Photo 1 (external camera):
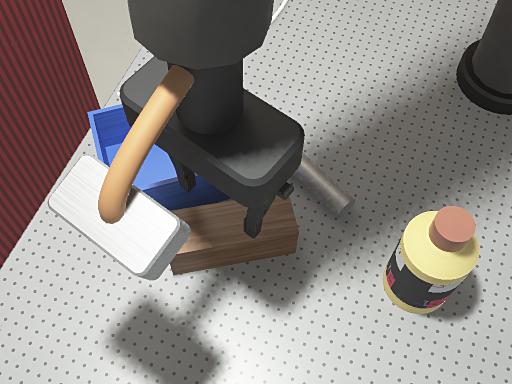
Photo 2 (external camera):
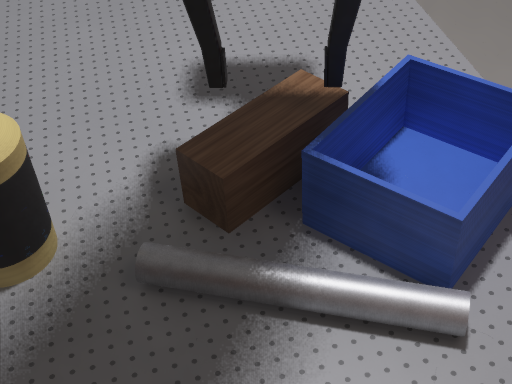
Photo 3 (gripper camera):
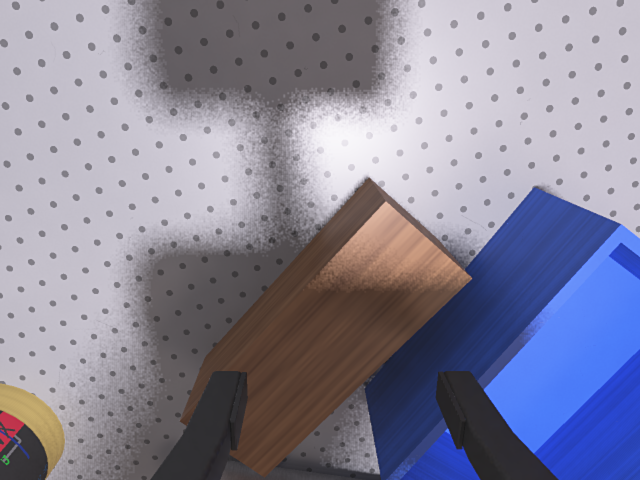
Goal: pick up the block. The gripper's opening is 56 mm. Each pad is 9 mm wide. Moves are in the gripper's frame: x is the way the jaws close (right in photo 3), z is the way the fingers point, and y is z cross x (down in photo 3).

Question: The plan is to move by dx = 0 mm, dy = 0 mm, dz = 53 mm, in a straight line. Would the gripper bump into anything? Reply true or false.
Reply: true
